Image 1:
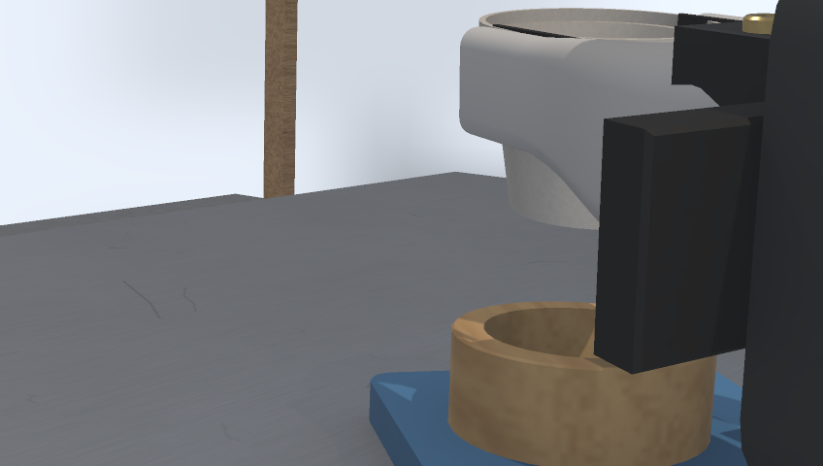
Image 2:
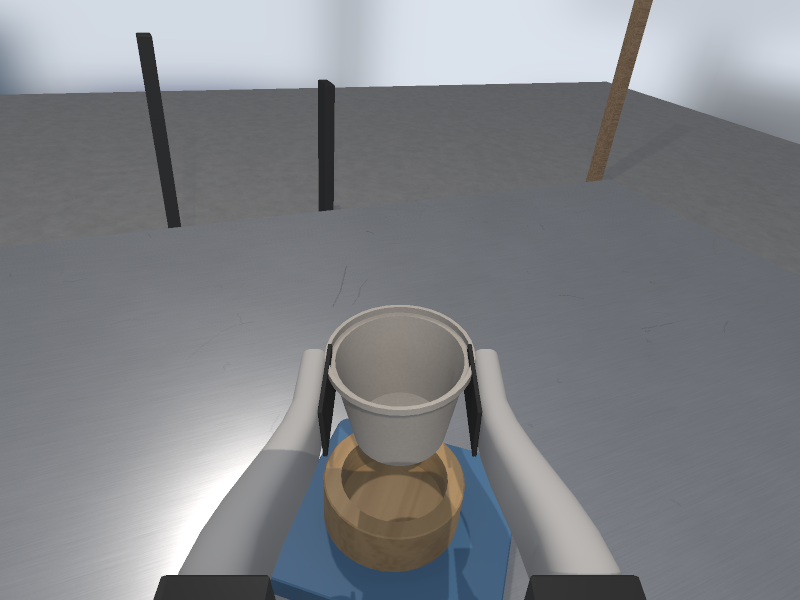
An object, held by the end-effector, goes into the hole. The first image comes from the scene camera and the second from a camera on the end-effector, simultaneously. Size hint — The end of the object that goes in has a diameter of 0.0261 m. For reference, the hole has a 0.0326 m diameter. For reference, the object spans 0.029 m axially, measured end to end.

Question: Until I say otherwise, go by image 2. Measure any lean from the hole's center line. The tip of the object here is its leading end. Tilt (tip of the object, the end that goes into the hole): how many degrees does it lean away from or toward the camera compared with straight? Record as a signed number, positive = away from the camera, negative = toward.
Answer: 5.8°
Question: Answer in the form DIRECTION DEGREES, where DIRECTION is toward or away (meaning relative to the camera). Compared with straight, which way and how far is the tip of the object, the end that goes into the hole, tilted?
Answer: away 5.8
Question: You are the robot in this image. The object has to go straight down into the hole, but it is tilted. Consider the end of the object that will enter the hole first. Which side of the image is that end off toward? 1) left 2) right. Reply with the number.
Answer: 2
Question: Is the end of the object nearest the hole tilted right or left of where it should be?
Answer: right
